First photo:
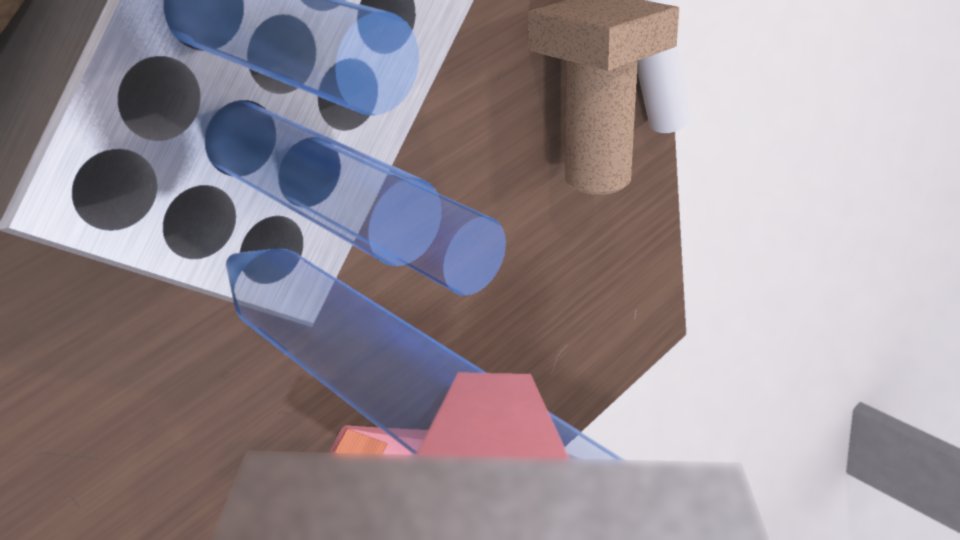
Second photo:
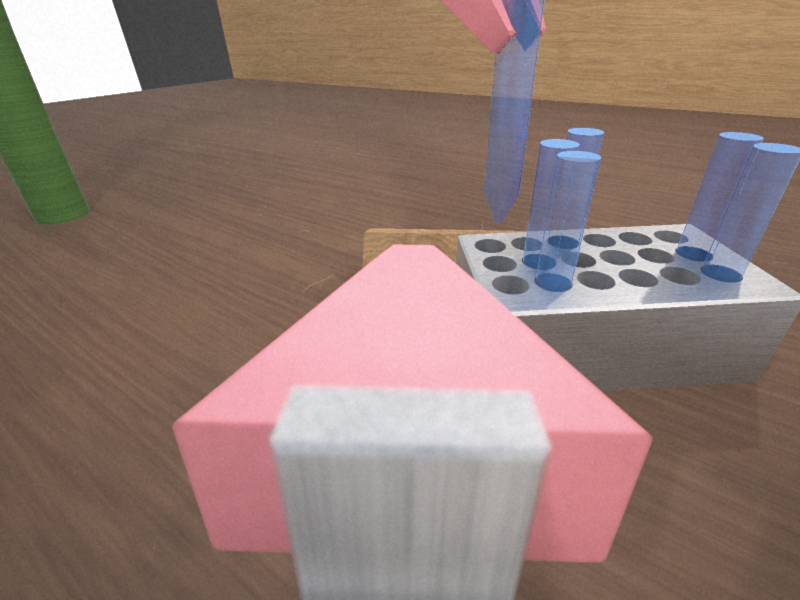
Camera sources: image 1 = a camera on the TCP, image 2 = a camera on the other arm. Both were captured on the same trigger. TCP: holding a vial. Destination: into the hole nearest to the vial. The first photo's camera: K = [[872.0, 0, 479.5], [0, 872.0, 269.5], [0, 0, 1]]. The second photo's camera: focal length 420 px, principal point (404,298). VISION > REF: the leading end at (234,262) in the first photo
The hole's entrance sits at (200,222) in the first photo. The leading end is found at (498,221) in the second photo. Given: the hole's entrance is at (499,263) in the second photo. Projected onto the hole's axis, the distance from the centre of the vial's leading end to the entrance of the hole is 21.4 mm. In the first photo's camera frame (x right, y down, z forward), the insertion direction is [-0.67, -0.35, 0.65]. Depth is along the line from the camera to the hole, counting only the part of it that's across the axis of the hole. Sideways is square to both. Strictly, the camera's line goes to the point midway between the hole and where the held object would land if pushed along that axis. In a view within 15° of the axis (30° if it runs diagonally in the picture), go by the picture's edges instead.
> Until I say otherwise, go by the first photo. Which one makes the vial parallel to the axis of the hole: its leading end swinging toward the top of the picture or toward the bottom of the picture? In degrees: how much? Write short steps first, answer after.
Leading end at (234,262)
50 mm back along its center line: (390,371)
If it were straight, that would be at (390,371)
The difference has a component of 0.0 px toward the top of the picture
At about 6.44 px/mm, that's 0.0 / 6.44 = 0.0 mm
Its back end leans asin(0.0 / 50) = 0° that way
Answer: 0°
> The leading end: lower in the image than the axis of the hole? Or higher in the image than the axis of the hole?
lower
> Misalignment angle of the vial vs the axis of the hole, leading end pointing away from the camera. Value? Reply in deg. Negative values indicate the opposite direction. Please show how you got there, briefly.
Leading end at (234,262)
50 mm back along its center line: (390,371)
If it were straight, that would be at (390,371)
The difference has a component of 0.0 px further from the camera
At about 4.27 px/mm, that's 0.0 / 4.27 = 0.0 mm
Its back end leans asin(0.0 / 50) = 0° that way
Answer: 0
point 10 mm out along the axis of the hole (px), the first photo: (223,238)
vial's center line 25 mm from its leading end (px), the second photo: (504,168)
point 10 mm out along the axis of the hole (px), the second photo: (501,245)
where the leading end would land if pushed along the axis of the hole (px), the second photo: (494,261)
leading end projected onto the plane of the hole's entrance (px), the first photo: (185,227)
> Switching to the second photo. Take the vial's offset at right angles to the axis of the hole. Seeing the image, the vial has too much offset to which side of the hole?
The left
